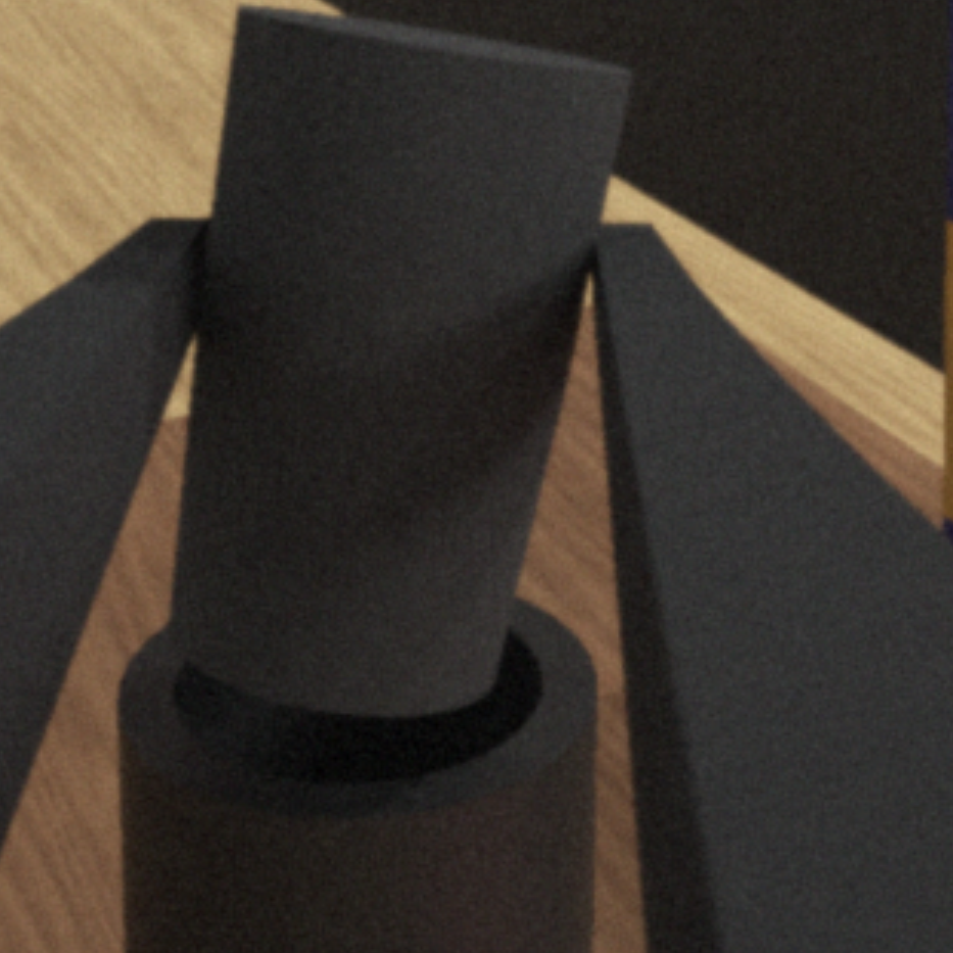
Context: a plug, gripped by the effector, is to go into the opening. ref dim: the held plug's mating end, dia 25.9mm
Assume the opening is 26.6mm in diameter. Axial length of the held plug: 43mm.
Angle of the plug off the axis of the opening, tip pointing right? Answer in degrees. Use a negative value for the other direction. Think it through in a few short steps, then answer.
Tip at (332, 647)
30 mm back along its center line: (404, 221)
If it were straight, that would be at (328, 230)
The difference has a component of 77.0 px right
At about 14.82 px/mm, that's 77.0 / 14.82 = 5.2 mm
Its tail end leans asin(5.2 / 30) = 10° that way, so its tip points left
Final answer: -10
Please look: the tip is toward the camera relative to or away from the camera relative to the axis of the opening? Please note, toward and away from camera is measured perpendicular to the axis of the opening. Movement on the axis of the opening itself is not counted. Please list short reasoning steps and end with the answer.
Tip at (332, 647), opening at (359, 679)
Gap along the axis ≈ 5.5 mm
Pushed straight in, it lands at (333, 720)
Its miss has a component of 40.1 px toward the camera
Scale that way ≈ 7.41 px/mm
Offset = 40.1 / 7.41 = 5.4 mm
Final answer: Toward
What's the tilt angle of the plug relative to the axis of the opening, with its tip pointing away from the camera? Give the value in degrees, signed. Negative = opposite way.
-8
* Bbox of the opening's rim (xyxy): [173, 592, 542, 783]
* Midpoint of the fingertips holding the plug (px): (402, 249)
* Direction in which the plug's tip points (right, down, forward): [-0.17, 0.99, 0.02]
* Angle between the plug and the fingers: 99 degrees
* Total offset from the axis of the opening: 5.7 mm
